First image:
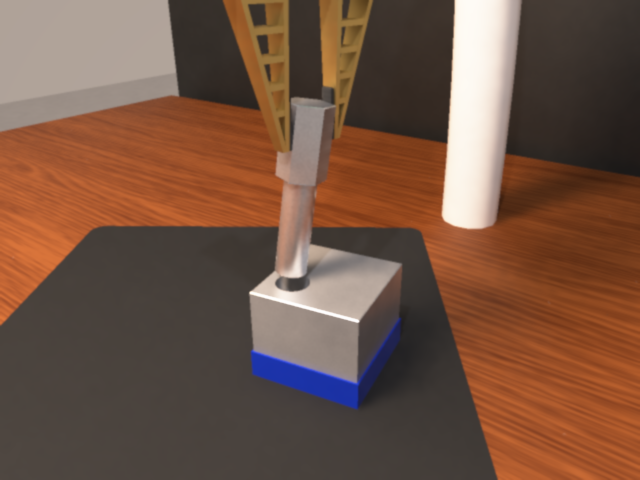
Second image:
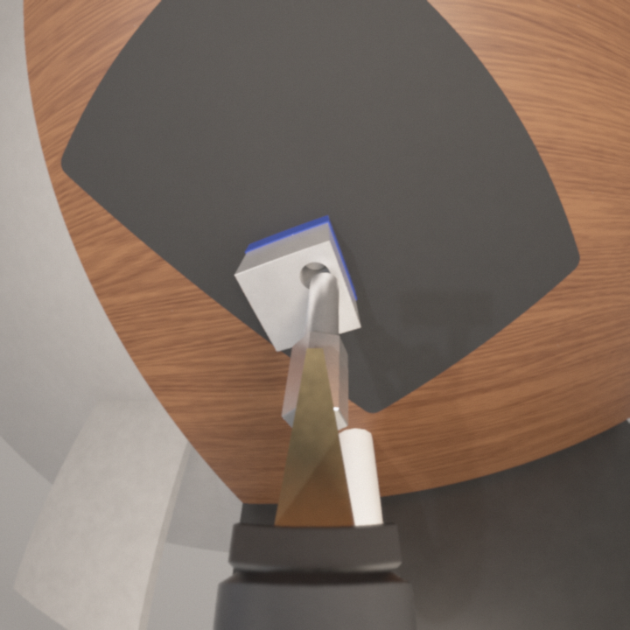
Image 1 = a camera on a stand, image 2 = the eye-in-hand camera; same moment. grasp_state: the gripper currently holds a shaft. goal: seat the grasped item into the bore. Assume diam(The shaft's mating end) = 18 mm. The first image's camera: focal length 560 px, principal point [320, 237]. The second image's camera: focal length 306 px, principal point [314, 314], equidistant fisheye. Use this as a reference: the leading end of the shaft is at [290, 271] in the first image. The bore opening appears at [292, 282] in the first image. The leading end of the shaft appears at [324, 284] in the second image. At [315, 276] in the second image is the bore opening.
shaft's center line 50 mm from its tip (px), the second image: [321, 341]
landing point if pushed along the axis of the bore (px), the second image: [324, 282]
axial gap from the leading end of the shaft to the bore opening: 3.2 mm
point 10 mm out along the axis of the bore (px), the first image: [292, 267]
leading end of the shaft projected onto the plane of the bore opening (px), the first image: [290, 276]
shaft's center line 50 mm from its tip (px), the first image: [300, 188]
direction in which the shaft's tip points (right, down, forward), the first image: [-0.12, 0.91, 0.39]
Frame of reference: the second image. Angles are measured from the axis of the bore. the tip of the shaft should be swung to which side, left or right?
left
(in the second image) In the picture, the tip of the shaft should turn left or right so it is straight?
left
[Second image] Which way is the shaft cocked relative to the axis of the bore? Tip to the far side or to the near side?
near side
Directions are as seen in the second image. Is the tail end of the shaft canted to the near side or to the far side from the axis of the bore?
far side
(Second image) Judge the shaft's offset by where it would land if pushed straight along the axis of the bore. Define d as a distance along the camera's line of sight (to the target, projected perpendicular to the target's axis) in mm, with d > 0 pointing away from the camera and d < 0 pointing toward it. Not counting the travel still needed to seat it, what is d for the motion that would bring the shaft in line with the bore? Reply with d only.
-3.9
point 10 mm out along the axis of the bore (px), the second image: [315, 283]
